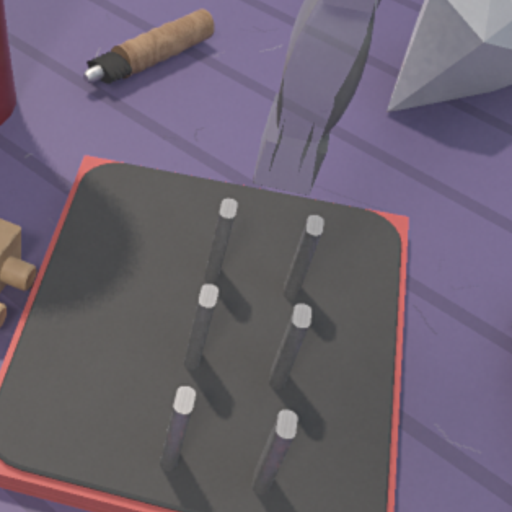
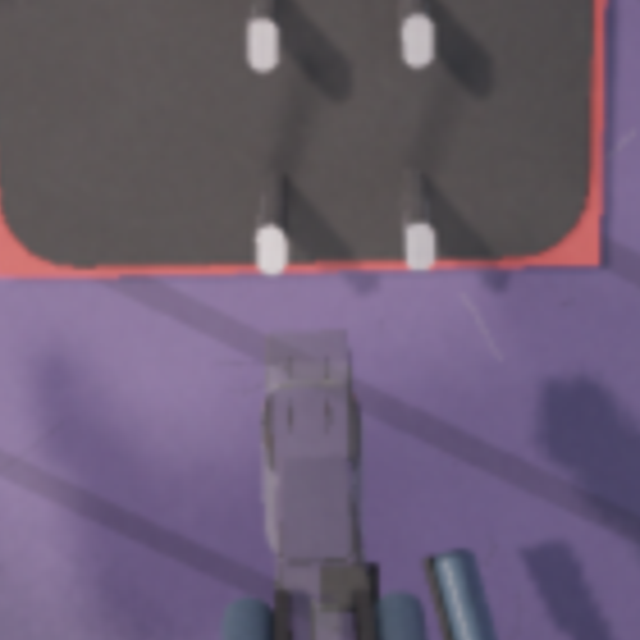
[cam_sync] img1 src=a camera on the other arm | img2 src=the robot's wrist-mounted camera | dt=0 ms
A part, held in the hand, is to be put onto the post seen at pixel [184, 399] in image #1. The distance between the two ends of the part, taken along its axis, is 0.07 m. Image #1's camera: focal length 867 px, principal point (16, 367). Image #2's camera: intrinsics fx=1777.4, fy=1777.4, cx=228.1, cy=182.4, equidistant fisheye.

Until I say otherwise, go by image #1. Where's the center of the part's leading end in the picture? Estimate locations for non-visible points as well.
(284, 166)
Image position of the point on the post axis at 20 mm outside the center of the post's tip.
(200, 340)
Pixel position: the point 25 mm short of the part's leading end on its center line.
(335, 25)
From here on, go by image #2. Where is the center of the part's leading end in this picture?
(307, 380)
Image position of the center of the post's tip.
(271, 250)
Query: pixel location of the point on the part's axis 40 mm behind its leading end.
(319, 572)
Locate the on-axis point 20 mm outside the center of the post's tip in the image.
(266, 307)
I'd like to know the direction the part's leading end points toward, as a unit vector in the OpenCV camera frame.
[0.01, -0.34, 0.94]
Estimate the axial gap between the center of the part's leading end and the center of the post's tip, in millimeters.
58.0 mm
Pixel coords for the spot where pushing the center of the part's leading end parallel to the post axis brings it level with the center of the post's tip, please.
(312, 198)
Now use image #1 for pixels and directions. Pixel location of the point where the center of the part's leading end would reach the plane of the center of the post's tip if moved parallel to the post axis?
(219, 377)
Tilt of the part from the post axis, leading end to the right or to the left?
left
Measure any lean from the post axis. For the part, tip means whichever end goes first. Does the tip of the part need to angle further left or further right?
Further right
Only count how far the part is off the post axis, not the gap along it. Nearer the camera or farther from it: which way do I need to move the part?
Nearer the camera.
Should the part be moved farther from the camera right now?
No
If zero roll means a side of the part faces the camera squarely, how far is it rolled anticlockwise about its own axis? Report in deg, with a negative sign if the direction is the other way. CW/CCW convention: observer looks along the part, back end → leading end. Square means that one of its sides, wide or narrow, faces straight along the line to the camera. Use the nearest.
6
